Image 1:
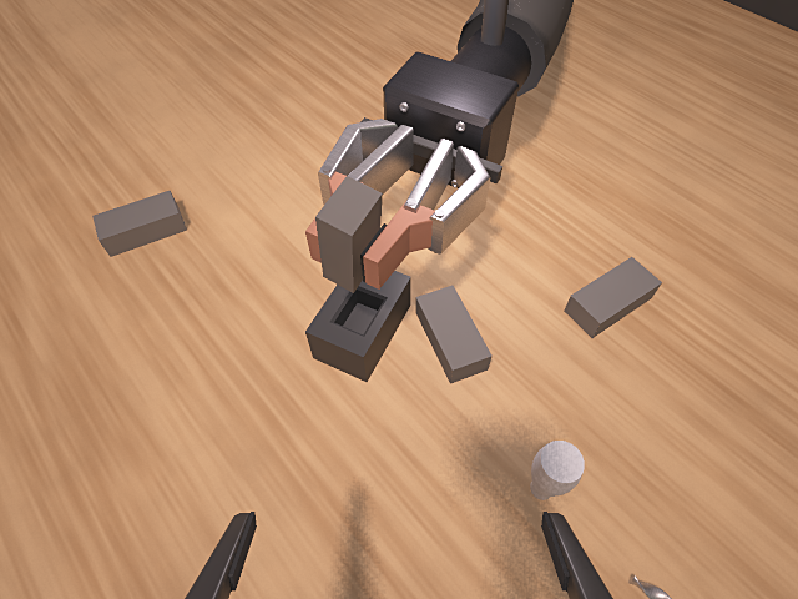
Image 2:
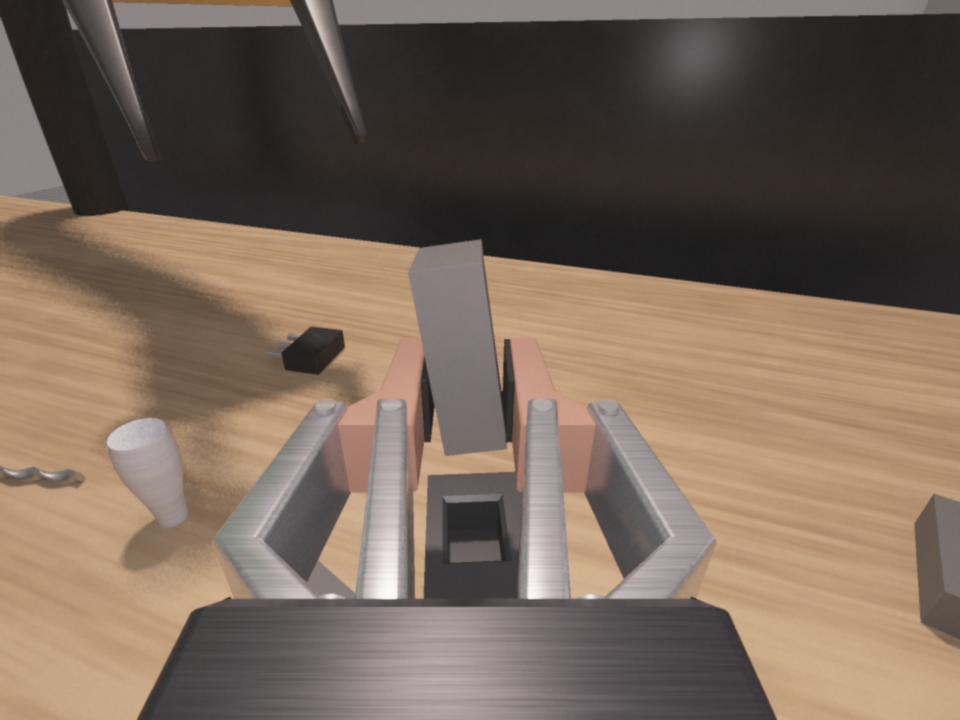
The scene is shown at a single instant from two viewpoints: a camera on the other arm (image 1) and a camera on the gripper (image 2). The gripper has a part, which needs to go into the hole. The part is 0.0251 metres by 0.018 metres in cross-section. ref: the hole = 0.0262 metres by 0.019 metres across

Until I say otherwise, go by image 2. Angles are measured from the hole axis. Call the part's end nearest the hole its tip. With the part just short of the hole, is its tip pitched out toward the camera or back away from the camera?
Out toward the camera

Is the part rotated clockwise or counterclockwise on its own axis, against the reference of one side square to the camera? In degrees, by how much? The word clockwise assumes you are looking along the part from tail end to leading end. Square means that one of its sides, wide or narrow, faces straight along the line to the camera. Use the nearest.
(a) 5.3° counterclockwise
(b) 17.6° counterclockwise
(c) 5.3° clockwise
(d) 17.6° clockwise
c

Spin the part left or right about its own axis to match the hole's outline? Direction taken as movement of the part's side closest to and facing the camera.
right

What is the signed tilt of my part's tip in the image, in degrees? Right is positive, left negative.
8.0°

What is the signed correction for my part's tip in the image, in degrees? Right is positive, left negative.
-8.0°

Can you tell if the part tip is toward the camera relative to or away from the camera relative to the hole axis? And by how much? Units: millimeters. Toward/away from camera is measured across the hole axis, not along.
away, 1.1 mm

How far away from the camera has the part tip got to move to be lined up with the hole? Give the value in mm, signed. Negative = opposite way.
-1.1

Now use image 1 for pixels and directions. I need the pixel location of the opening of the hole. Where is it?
(359, 309)

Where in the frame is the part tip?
(351, 266)

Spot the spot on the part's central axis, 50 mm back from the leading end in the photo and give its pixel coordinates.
(349, 210)

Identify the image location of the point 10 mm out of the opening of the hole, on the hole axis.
(357, 300)

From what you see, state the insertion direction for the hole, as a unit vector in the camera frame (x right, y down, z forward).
[0.01, 0.56, 0.83]

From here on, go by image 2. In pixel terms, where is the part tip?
(476, 428)

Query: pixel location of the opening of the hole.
(474, 526)

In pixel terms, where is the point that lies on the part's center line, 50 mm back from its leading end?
(450, 270)

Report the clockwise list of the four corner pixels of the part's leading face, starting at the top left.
(449, 411), (503, 404), (507, 449), (444, 456)

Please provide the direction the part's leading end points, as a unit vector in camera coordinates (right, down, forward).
[0.14, 0.89, 0.43]

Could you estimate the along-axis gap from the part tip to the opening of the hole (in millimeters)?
42.1 mm

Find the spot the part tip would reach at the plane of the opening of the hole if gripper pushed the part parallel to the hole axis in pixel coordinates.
(476, 523)

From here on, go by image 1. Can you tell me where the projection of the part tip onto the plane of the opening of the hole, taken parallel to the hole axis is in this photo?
(357, 310)

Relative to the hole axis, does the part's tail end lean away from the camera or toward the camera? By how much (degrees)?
toward, 9.4°

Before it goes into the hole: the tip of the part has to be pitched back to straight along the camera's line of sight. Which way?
Toward the lens
